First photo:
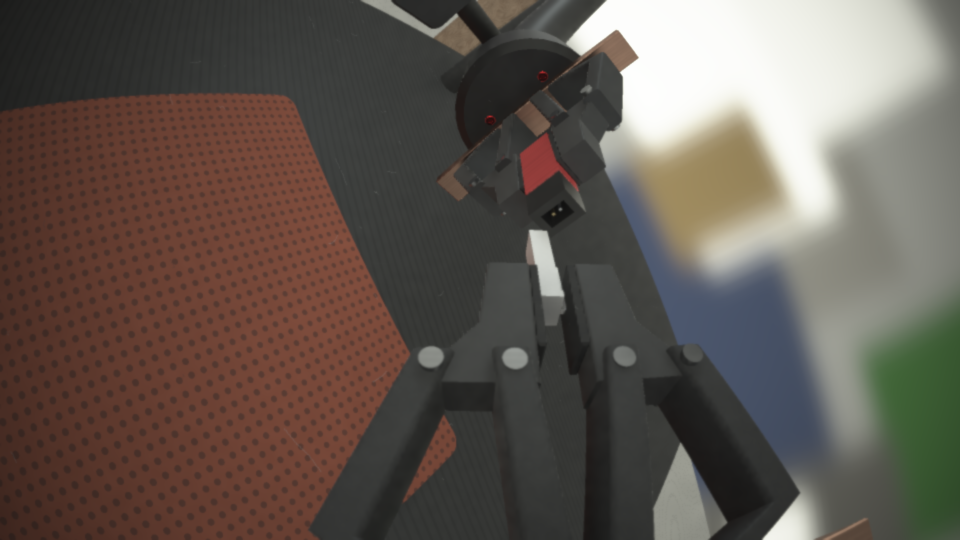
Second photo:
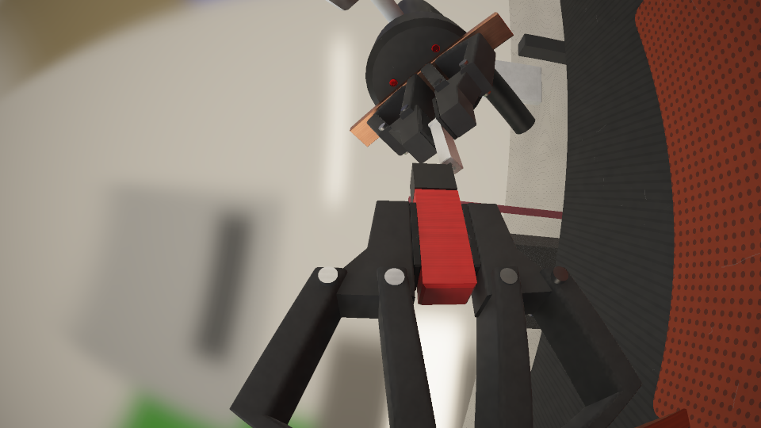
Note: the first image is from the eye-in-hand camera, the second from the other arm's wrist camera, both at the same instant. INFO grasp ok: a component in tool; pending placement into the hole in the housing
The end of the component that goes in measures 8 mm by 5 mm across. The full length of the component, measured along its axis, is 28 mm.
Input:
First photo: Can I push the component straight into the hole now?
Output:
Not yet. Twist the component 43 deg clockwise, as seen from its rear end. Shift the component 0.0076 m right and 0.0041 m closer to the camera. Then slide it straight in.
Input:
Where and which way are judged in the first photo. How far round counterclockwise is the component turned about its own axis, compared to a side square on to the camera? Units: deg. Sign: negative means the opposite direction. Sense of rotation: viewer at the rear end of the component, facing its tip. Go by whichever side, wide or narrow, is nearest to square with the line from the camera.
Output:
-17
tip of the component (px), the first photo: (536, 241)
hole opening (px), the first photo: (557, 214)
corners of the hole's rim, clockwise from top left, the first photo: (540, 216), (563, 199), (574, 212), (552, 228)
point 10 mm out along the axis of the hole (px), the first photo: (562, 233)
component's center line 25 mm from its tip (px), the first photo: (547, 302)
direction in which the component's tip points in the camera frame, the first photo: [0.00, -0.62, 0.78]
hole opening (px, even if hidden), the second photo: (430, 175)
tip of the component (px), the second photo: (452, 166)
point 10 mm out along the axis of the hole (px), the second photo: (427, 158)
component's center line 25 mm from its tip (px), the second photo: (440, 130)
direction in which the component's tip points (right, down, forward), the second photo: [0.02, 0.72, -0.70]
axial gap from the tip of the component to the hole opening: 0.0056 m
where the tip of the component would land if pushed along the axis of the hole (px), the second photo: (454, 176)
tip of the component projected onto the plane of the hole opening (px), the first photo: (534, 230)
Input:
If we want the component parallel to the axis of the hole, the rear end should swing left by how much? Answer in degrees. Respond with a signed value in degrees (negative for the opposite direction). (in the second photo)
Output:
-2
